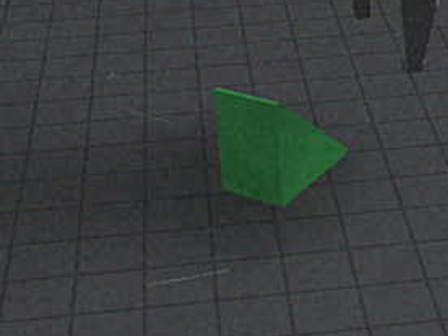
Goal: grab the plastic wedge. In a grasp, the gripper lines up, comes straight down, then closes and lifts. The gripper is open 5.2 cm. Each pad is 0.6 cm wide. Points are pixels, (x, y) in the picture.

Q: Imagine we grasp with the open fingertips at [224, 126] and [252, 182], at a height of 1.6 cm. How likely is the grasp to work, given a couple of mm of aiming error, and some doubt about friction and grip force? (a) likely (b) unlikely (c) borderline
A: b
